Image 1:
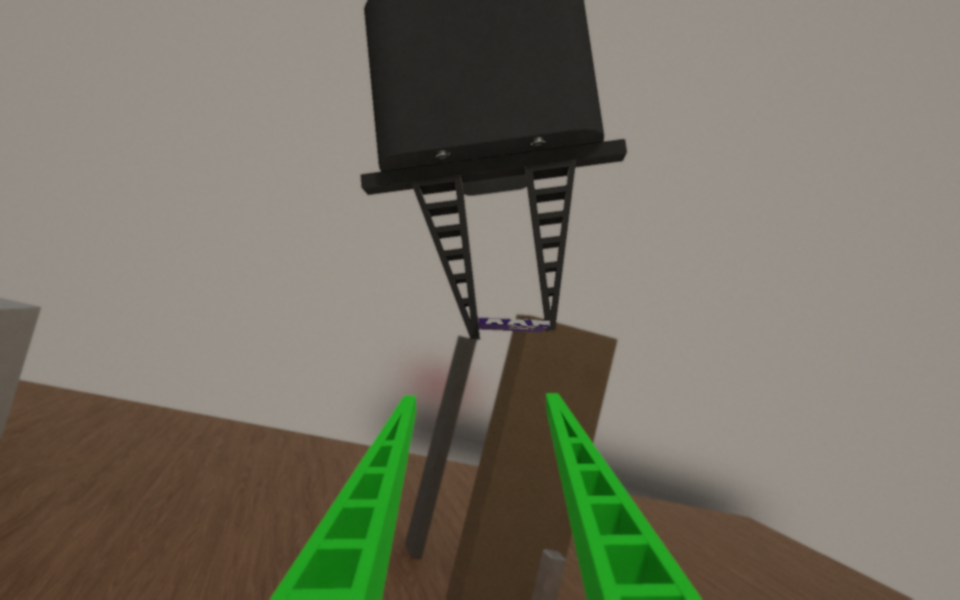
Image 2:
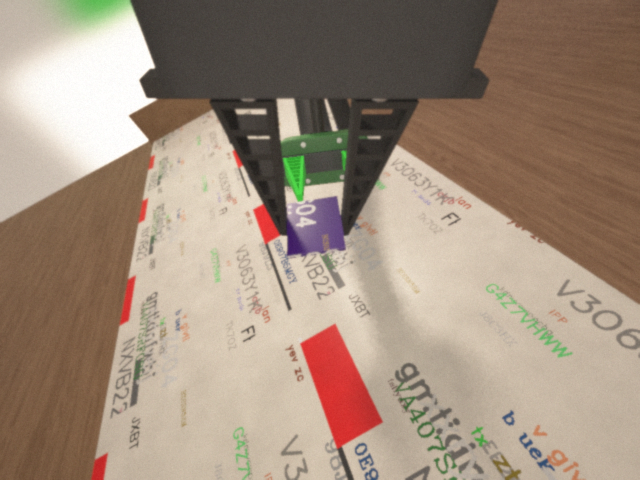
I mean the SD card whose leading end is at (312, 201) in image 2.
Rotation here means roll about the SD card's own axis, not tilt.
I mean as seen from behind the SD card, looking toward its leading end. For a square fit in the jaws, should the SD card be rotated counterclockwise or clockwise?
clockwise

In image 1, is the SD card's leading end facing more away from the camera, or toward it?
toward

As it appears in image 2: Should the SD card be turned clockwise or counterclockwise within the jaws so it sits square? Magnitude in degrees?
9° clockwise

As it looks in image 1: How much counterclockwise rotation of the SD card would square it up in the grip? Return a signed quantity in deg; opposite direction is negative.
9
